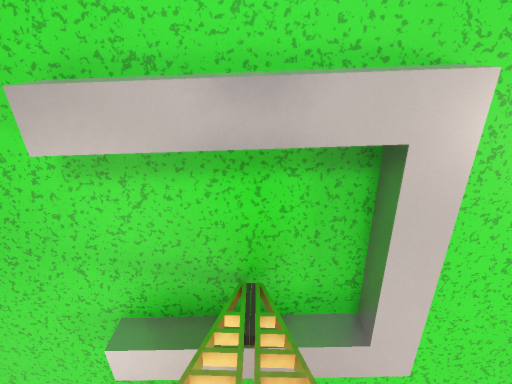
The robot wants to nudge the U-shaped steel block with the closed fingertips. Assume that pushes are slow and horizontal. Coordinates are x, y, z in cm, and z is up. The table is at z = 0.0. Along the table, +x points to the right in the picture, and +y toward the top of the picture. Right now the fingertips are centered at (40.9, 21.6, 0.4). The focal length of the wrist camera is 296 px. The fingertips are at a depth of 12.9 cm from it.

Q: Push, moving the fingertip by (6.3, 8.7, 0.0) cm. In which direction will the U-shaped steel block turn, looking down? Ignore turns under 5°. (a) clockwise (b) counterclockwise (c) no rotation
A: c

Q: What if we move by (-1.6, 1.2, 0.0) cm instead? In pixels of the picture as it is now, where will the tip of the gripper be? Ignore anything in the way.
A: (211, 265)

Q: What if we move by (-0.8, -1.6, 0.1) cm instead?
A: (233, 316)

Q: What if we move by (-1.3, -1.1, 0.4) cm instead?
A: (221, 313)
